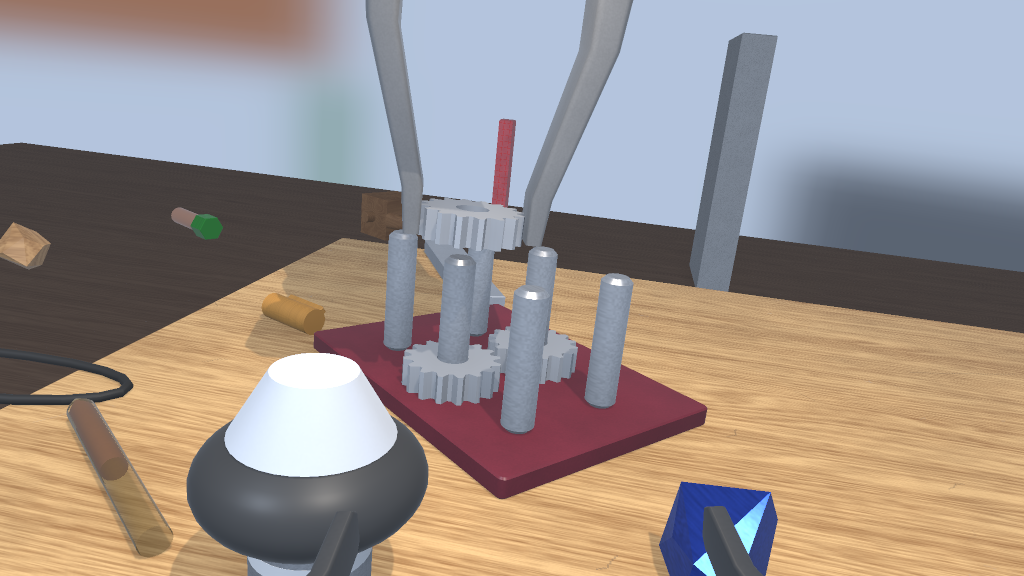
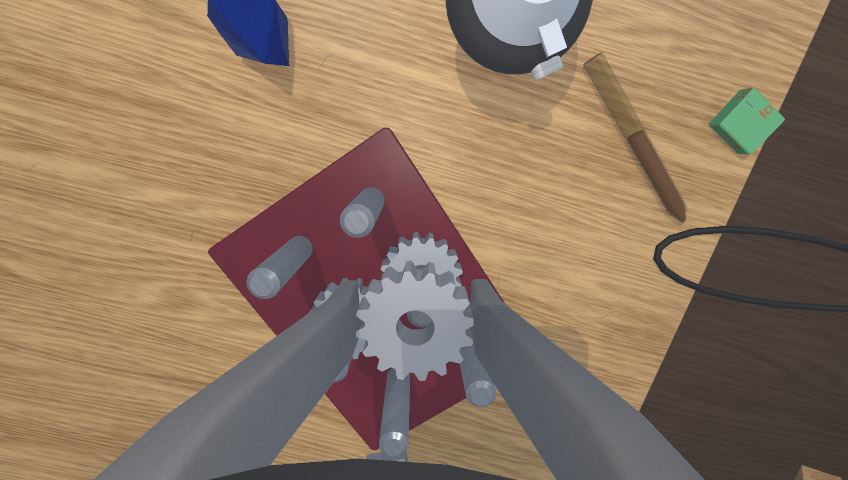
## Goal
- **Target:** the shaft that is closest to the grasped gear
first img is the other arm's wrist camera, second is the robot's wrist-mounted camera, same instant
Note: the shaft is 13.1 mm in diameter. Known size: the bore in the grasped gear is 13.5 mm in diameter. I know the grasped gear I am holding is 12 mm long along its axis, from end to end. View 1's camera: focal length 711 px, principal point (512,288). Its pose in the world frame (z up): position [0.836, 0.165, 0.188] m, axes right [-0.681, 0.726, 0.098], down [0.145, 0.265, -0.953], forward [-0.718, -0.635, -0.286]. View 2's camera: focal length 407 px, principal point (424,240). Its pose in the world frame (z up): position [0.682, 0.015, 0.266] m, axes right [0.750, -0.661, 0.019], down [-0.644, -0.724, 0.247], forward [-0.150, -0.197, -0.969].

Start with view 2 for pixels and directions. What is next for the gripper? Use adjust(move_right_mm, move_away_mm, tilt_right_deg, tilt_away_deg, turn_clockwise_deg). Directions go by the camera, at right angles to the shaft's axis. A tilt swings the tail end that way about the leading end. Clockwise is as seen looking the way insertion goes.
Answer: adjust(2.6, 4.8, 2, -1, 0)
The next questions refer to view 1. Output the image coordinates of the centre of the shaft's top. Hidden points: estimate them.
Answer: (460,257)
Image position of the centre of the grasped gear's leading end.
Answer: (469,238)
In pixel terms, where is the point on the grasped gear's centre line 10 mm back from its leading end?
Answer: (472,213)
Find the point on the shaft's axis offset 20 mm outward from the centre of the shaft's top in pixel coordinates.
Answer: (464,209)
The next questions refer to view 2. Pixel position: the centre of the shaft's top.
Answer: (422,314)
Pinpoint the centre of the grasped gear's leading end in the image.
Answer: (416,313)
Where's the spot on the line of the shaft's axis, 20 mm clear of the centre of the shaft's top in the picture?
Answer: (423,338)
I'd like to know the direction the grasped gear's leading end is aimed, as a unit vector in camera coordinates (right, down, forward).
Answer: [0.01, -0.26, 0.97]
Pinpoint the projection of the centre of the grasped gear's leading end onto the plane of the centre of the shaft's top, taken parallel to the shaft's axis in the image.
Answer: (416,303)
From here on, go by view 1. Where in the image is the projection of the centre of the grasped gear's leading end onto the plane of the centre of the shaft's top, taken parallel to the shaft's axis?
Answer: (467,260)
